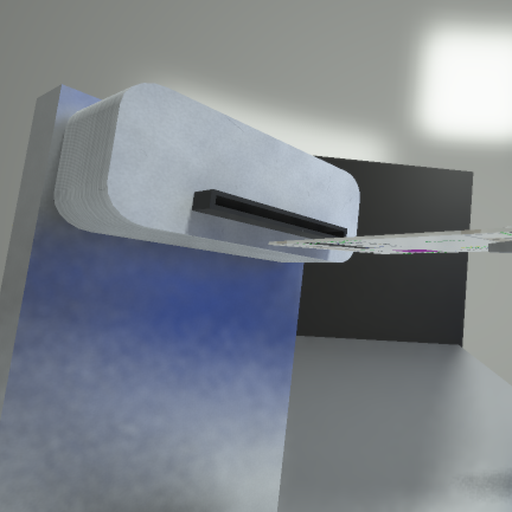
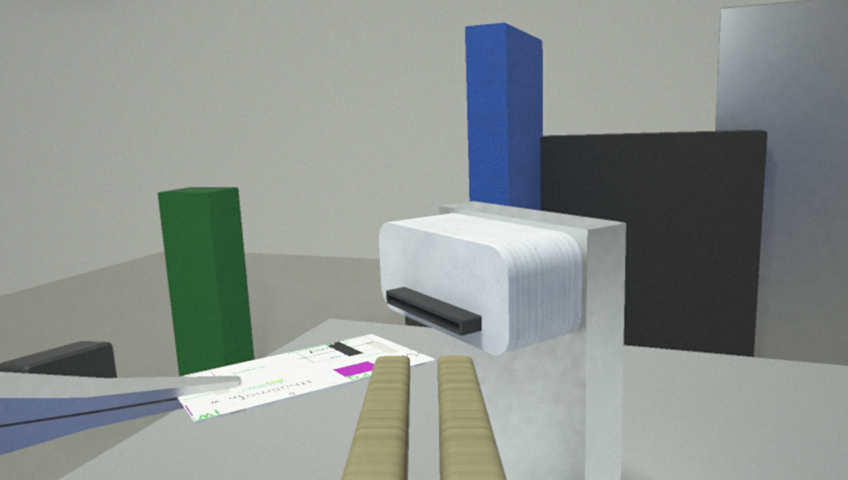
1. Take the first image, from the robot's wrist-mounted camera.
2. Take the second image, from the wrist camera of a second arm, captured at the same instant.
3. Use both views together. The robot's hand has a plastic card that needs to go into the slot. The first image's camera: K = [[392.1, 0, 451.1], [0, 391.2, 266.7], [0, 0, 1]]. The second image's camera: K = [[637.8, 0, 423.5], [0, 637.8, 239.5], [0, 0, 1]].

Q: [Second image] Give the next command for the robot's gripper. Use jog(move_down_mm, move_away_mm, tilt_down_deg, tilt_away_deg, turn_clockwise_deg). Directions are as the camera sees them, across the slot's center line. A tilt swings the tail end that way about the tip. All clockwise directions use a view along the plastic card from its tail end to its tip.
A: jog(-12.3, 4.4, 1, -2, 6)
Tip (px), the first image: [334, 248]
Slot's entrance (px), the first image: [290, 220]
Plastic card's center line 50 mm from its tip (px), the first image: [448, 244]
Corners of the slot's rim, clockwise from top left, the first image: [216, 195], [344, 231], [343, 238], [215, 204]
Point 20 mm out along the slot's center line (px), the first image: [328, 217]
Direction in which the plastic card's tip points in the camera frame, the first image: [-0.85, 0.00, 0.52]
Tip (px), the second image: [401, 346]
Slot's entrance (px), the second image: [420, 311]
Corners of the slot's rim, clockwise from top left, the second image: [387, 294], [459, 323], [459, 331], [387, 300]
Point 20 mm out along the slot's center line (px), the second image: [379, 320]
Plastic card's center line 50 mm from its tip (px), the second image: [281, 375]
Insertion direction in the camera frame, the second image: [0.84, -0.13, 0.53]
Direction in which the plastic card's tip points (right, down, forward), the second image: [0.86, -0.13, 0.50]
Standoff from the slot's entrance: 15.4 mm
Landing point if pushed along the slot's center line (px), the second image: [432, 338]
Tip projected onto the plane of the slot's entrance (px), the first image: [306, 249]
